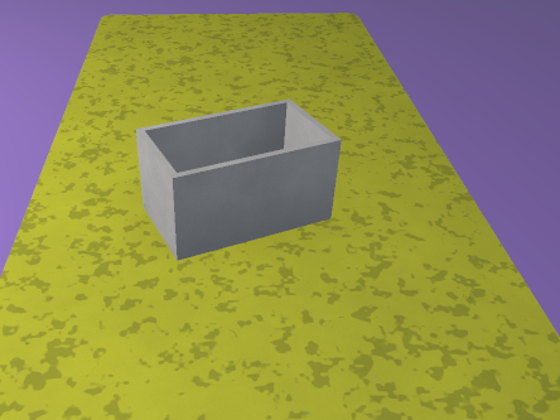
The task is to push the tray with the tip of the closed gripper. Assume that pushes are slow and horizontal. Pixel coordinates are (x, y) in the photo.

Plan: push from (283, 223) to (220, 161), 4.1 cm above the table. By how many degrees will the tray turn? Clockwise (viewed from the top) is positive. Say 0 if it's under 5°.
21
